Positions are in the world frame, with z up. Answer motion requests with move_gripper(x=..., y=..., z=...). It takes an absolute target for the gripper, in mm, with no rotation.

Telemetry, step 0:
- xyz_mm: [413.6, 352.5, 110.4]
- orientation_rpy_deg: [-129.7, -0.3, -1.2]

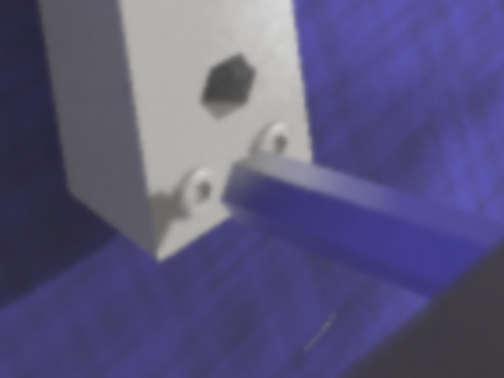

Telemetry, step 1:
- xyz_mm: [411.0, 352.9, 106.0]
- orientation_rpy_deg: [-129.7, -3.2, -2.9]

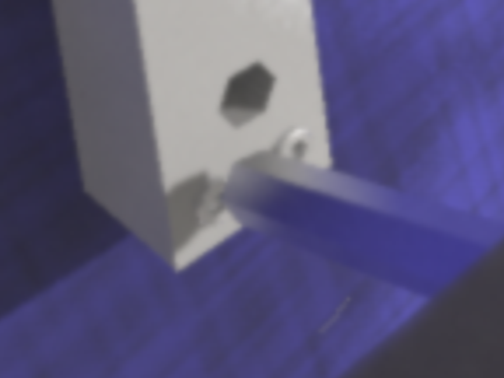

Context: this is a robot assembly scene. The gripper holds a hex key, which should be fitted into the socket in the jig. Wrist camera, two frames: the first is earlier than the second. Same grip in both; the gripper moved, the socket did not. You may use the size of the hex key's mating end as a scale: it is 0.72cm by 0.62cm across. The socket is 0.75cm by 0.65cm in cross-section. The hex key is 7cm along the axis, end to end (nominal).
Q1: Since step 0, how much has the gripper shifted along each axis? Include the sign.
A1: [-2.6, 0.4, -4.4]
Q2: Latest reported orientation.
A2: [-129.7, -3.2, -2.9]
